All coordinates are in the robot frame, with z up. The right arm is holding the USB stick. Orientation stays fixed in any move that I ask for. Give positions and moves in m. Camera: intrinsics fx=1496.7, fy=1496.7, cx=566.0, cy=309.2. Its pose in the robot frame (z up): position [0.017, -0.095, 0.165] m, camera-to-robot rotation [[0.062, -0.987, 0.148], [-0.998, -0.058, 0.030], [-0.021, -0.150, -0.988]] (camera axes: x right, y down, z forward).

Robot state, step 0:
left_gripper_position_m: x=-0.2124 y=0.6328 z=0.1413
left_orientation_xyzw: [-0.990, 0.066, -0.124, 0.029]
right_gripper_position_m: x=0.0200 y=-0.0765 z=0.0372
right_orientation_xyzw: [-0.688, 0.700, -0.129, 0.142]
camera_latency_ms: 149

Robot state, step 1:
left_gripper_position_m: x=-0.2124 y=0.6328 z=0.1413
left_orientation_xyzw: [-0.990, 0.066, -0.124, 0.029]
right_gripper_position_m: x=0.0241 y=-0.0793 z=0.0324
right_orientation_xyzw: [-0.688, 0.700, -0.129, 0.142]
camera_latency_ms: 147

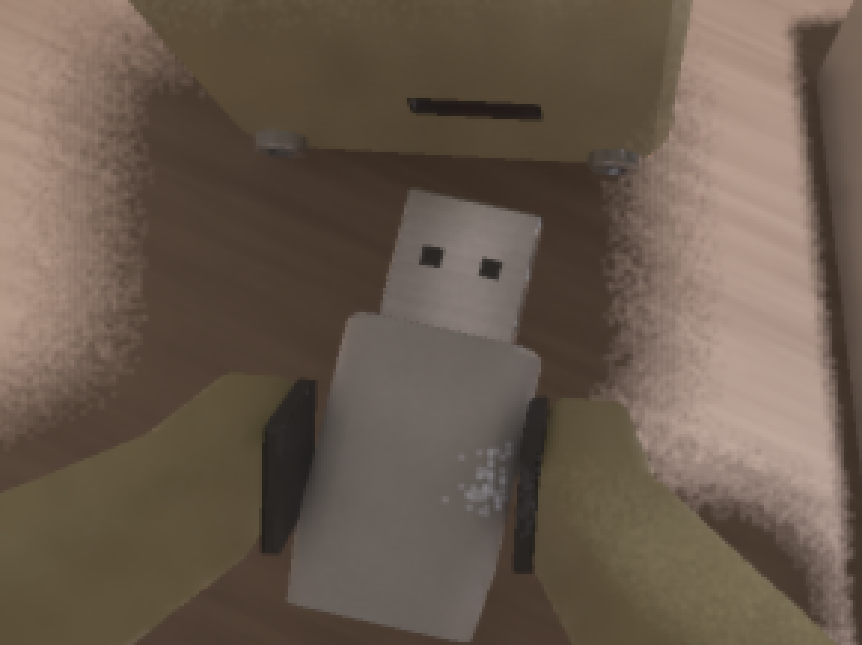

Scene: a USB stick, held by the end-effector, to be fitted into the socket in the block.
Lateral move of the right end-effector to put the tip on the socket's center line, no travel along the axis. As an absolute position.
x=0.0241 y=-0.0776 z=0.0238
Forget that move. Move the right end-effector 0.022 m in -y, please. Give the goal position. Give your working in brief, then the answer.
Now at x=0.0241 y=-0.0793 z=0.0324
Move by x=0.0000 y=-0.0220 z=0.0000
x: 0.0241 + 0.0000 = 0.0241
y: -0.0793 - 0.0220 = -0.1013
z: 0.0324 + 0.0000 = 0.0324
Final answer: x=0.0241 y=-0.1013 z=0.0324
